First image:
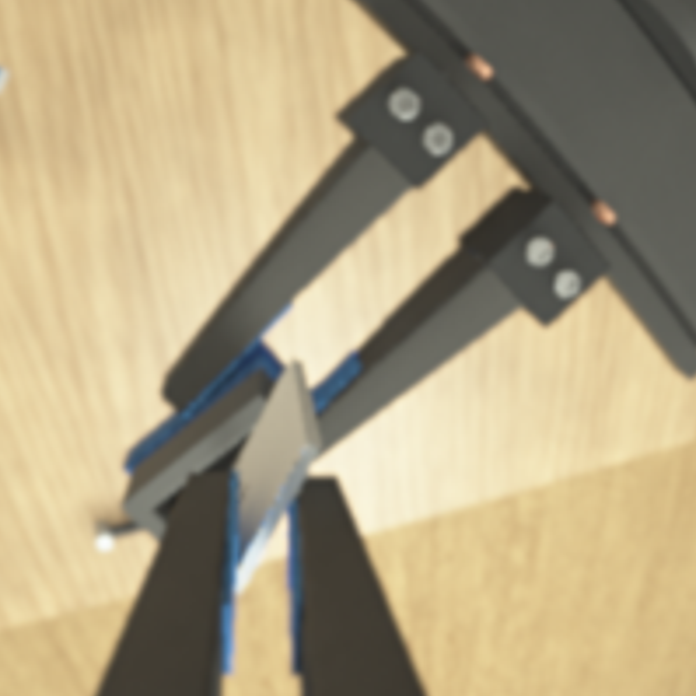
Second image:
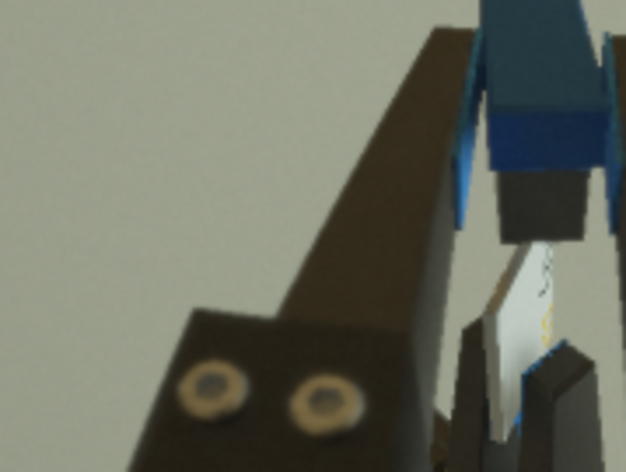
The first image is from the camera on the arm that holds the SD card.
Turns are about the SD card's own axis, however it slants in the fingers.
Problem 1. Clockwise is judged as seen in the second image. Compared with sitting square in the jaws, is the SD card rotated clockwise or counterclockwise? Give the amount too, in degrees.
counterclockwise, 24 degrees
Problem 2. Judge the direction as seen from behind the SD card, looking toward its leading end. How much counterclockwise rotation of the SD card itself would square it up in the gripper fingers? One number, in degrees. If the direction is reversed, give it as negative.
24
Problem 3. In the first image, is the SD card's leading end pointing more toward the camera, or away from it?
away
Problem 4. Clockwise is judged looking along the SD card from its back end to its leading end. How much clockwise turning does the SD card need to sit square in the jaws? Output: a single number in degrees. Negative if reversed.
-24
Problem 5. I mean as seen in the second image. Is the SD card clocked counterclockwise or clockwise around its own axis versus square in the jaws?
counterclockwise
